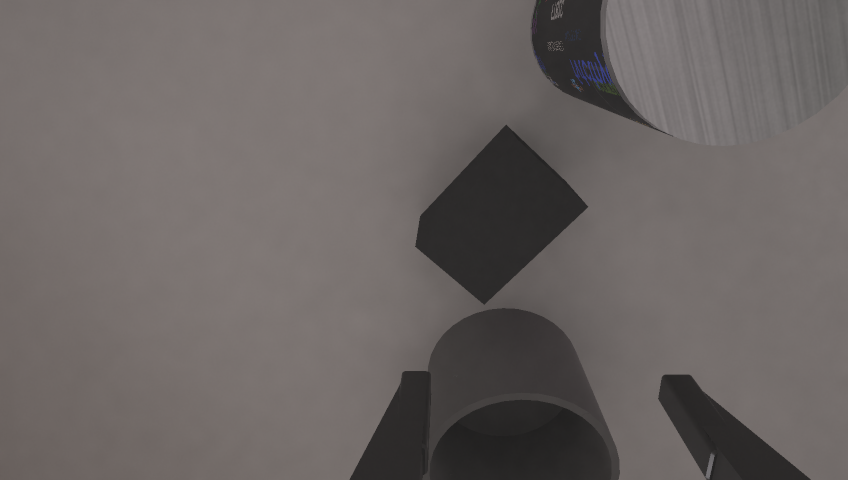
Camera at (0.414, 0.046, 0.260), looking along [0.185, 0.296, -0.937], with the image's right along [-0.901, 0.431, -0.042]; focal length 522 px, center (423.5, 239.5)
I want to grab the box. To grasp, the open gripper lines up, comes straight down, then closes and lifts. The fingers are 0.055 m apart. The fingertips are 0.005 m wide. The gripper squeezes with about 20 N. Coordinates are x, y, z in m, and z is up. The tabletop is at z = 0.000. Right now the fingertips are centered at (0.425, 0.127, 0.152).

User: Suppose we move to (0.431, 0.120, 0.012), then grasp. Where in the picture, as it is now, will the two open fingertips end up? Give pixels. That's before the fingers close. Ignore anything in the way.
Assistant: (422, 206) and (534, 206)

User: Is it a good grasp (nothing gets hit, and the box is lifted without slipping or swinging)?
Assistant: No.
